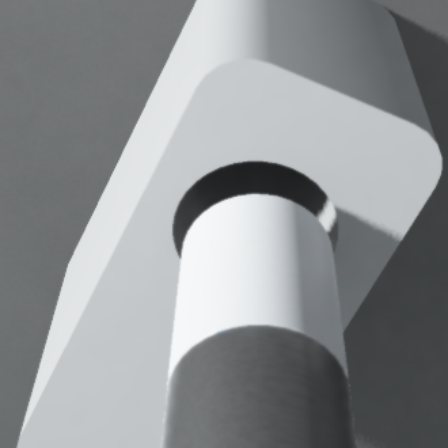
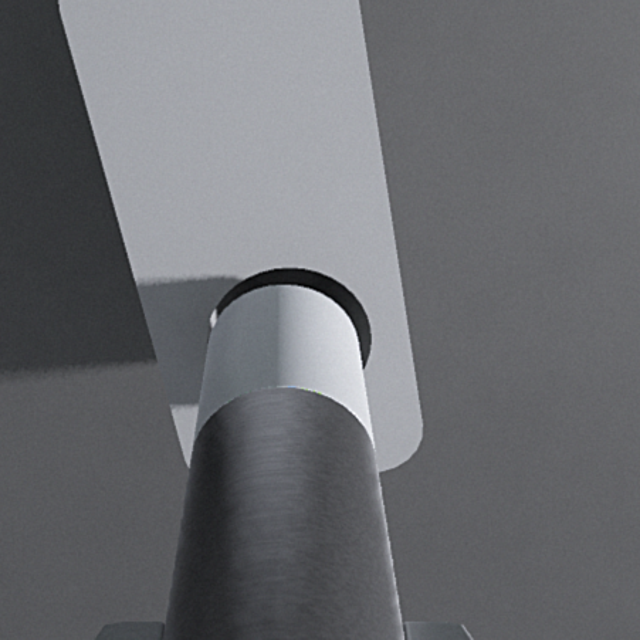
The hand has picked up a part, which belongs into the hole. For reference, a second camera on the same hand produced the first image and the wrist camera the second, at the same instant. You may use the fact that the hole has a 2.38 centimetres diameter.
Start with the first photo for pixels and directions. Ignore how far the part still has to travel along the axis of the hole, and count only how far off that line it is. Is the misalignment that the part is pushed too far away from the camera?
Yes
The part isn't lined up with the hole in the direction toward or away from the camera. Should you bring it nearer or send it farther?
Nearer
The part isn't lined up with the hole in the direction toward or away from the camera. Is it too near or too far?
Too far
